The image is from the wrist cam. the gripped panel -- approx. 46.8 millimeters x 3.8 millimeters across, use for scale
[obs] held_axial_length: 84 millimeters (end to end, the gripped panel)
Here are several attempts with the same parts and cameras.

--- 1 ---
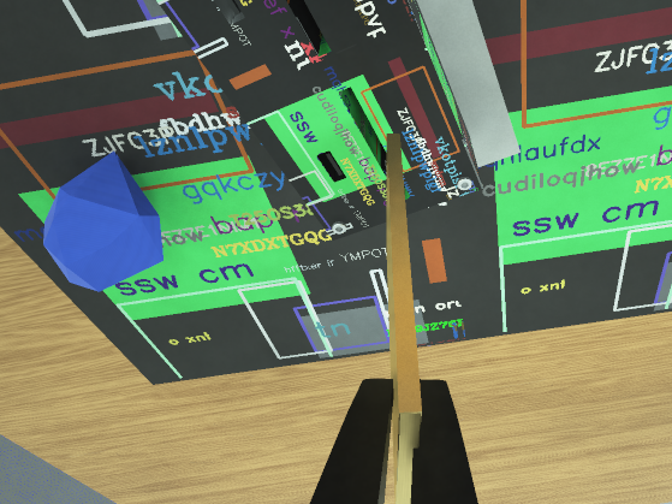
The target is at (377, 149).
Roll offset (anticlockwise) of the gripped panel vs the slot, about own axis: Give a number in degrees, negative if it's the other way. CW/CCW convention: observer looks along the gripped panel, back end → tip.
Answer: -24

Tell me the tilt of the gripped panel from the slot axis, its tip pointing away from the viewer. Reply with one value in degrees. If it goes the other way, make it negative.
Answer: 0

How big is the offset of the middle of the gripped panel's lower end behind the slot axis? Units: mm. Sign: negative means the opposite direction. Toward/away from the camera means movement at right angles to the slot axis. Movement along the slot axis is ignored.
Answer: 6.9

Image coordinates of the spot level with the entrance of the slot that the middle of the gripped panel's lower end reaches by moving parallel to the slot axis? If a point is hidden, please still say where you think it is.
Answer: (390, 166)

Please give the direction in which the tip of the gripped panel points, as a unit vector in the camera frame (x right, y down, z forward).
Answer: [-0.06, -0.67, 0.74]

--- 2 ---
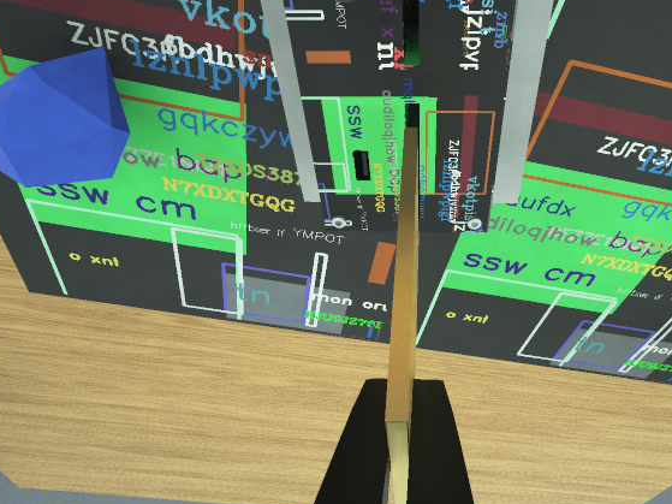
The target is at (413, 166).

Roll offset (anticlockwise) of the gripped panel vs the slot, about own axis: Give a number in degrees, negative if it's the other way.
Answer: 0

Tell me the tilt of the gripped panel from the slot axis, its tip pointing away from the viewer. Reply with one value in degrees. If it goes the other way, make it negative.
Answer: 0

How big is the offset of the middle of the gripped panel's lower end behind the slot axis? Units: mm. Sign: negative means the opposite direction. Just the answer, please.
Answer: 0.0

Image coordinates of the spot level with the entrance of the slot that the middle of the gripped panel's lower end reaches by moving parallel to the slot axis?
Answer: (413, 166)

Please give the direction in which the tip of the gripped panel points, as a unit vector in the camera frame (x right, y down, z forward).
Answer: [0.02, -0.70, 0.71]
